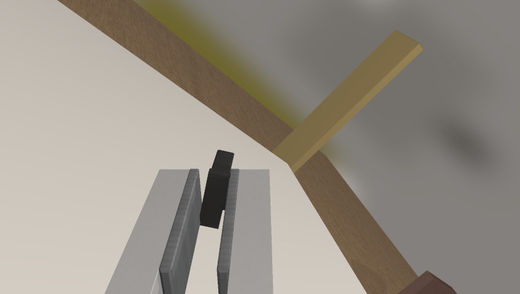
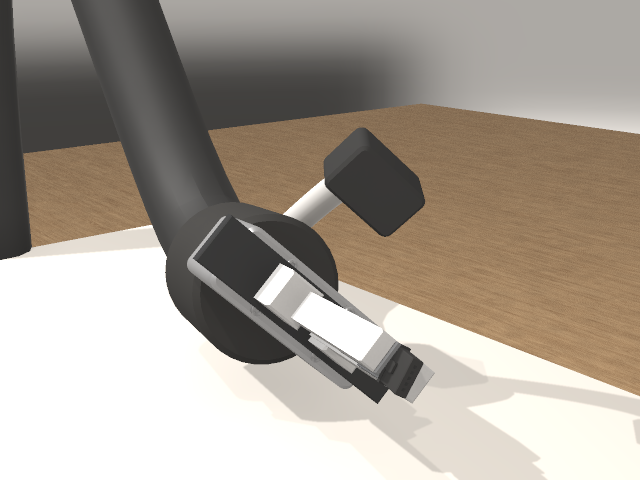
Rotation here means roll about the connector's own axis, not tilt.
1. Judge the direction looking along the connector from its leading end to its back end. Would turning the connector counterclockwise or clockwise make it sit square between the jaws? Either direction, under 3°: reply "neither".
clockwise
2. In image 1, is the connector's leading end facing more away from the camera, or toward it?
away
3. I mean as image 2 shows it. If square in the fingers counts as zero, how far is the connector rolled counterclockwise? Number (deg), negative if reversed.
13.2
